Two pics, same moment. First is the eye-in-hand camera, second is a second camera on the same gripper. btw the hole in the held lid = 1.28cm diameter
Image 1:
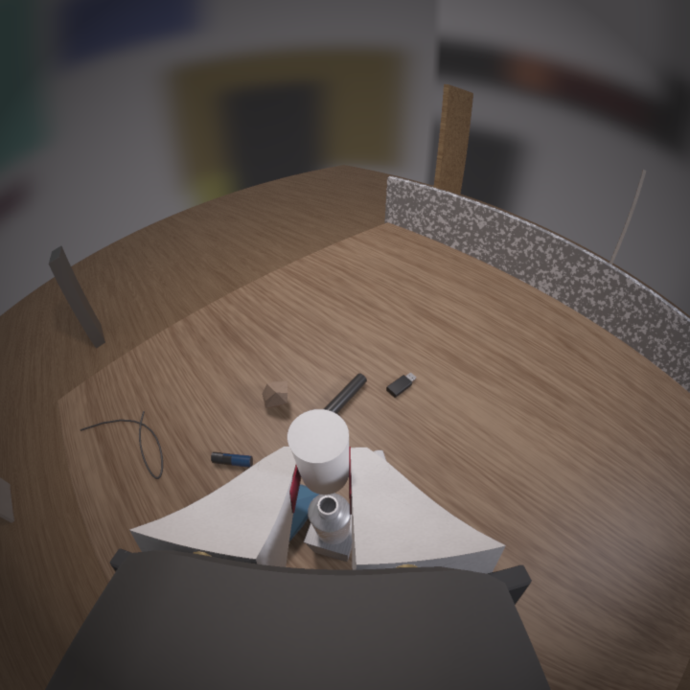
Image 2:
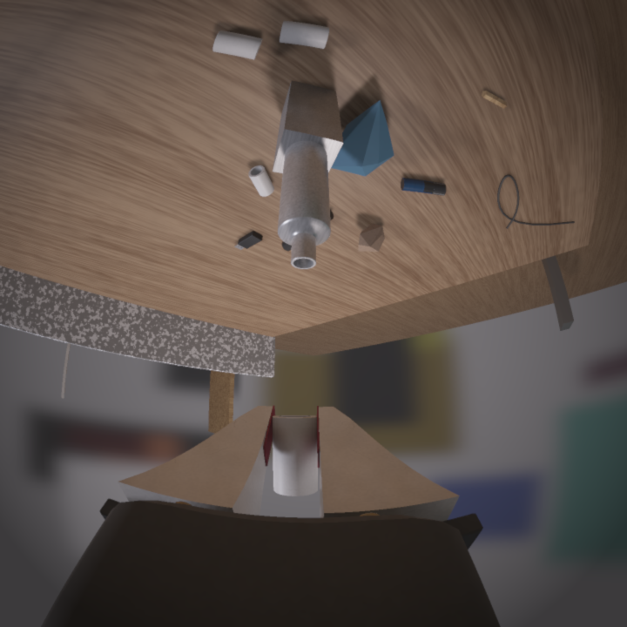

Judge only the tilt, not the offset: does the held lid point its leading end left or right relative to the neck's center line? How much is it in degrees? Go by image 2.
1° left
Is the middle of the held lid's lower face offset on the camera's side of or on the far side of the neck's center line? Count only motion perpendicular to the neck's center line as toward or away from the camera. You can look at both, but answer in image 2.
camera's side
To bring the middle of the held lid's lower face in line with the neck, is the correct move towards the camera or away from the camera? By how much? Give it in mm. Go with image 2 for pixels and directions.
6.0 mm away
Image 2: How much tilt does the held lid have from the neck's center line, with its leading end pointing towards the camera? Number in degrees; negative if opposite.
0
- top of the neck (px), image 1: [327, 505]
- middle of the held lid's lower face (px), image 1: [325, 473]
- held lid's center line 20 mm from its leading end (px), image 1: [320, 450]
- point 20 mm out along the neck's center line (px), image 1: [326, 495]
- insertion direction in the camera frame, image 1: [0.00, 0.71, 0.71]
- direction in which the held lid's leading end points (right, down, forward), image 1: [0.01, 0.71, 0.71]
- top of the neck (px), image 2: [303, 263]
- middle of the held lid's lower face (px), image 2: [294, 416]
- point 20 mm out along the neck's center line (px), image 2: [302, 302]
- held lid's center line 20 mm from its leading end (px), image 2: [295, 465]
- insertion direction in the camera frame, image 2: [0.00, -0.95, 0.32]
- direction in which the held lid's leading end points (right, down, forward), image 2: [-0.01, -0.95, 0.32]
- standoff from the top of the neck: 69.4 mm
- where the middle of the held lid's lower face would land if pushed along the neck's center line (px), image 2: [297, 257]
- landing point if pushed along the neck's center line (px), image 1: [332, 515]
